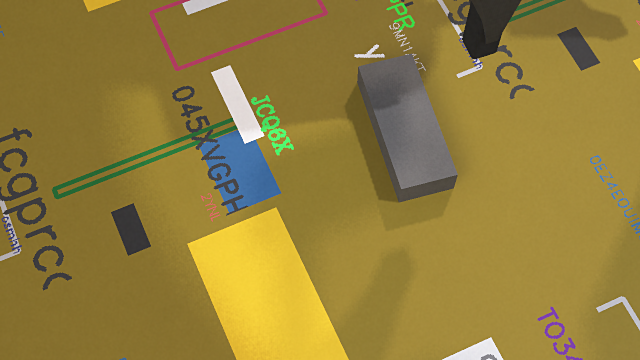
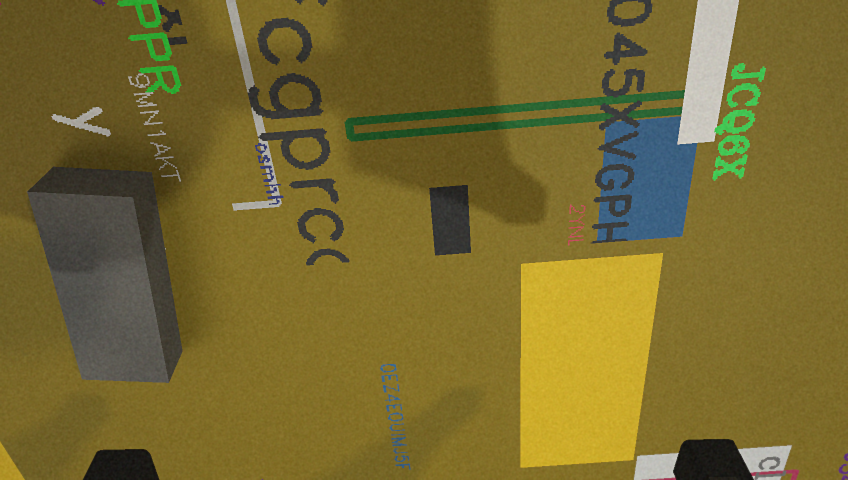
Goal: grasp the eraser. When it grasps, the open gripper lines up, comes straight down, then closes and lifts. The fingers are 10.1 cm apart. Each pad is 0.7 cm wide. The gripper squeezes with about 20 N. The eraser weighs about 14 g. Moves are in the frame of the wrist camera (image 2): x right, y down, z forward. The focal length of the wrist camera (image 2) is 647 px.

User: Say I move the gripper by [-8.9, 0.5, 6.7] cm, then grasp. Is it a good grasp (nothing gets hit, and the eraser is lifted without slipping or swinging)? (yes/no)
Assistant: no

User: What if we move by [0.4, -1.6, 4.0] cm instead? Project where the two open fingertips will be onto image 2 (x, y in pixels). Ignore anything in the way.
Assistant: [238, 349] and [633, 343]
